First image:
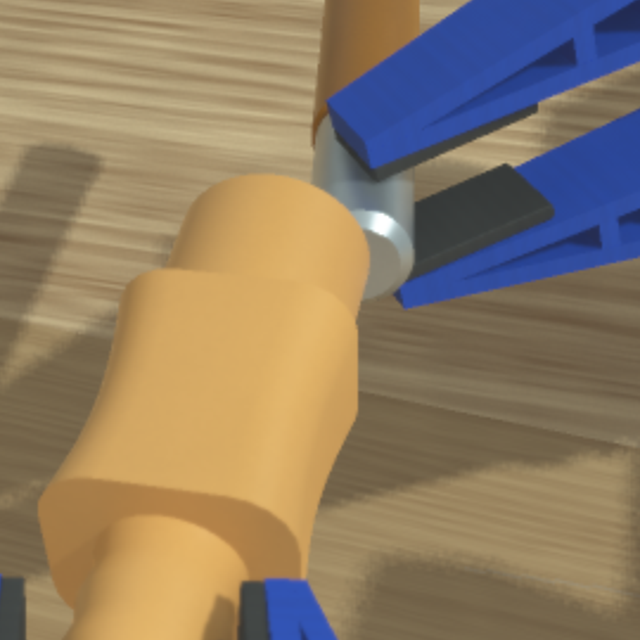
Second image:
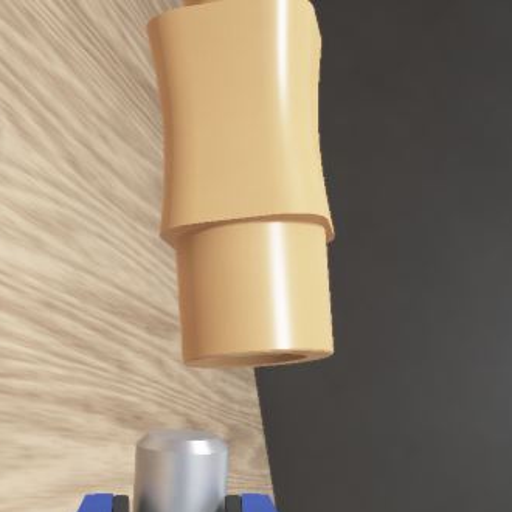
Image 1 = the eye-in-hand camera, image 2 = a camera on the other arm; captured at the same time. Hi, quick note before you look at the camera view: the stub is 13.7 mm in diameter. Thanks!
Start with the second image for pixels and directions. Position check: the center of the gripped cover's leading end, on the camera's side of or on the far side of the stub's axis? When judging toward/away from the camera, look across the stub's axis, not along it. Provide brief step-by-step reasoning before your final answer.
The second image: leading end at (257, 360), stub at (183, 434)
The first image: leading end at (274, 249), stub at (358, 264)
Let g be the gap along the axis, d the offset away from the second image's camera, and s the offset to the right in the second image
s ≈ 10.2 mm
In the second image it looks 11.8 mm out along the axis: 0.99 g + 0.15 d = 11.8
In the first image it looks -9.8 mm across the axis (right is positive): -0.98 d - 0.2 s = -9.8
Solving: g = 10.7 mm, d = 7.9 mm
Answer: Far side
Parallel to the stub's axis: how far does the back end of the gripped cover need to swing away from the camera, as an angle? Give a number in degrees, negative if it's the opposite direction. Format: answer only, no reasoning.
-10
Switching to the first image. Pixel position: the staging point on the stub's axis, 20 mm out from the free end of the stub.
(353, 356)
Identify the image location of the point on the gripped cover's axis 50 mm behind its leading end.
(168, 575)
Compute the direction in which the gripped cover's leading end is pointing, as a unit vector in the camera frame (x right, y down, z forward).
[0.28, -0.75, 0.59]
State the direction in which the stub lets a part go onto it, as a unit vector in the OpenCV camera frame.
[0.15, -0.66, 0.74]
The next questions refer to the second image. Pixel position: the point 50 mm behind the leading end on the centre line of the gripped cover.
(235, 30)
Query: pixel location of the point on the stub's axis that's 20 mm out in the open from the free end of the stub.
(191, 295)
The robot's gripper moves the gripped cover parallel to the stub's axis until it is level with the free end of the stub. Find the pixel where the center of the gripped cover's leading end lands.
(252, 430)
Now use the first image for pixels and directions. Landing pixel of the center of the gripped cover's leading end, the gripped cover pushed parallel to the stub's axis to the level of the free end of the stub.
(280, 203)
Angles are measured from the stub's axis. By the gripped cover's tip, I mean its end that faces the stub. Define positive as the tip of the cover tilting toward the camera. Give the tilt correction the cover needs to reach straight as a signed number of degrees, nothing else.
-10
